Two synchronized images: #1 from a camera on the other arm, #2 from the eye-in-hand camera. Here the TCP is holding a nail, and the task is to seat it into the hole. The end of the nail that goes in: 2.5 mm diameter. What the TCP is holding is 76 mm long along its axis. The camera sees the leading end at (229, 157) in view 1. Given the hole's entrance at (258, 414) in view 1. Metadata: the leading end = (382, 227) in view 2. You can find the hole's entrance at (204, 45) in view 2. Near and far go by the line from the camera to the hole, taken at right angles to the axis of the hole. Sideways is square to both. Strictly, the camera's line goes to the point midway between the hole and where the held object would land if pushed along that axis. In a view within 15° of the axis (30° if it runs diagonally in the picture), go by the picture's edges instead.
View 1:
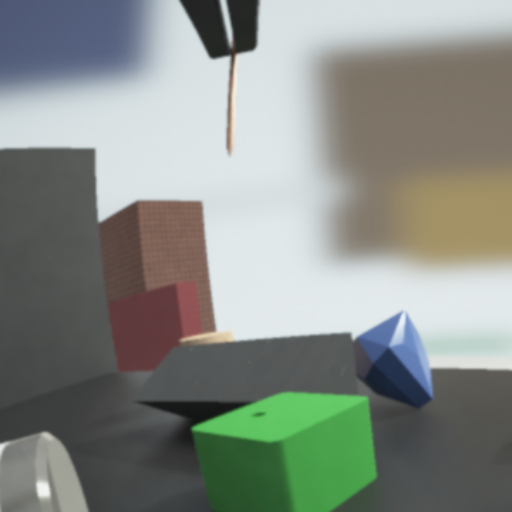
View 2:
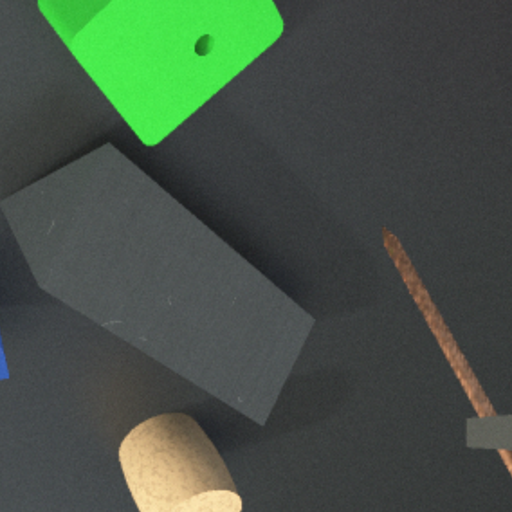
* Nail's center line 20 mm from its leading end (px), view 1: (231, 106)
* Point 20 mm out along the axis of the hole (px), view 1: (248, 351)
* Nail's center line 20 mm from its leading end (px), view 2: (429, 311)
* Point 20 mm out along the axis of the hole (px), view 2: (240, 80)
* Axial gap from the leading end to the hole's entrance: 8.1 cm
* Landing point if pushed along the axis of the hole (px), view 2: (202, 46)
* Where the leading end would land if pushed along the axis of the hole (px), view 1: (259, 414)
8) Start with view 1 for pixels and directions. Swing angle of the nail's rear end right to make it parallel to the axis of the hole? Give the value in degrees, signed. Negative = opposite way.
-3
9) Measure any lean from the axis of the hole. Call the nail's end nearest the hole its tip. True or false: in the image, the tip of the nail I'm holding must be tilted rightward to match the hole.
True
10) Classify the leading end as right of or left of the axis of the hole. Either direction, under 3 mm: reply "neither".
neither
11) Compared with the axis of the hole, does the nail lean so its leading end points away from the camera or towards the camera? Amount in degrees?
Towards, 13 degrees
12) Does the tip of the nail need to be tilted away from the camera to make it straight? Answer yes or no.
yes
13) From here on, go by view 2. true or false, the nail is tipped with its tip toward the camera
true
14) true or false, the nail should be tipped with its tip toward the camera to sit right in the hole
false
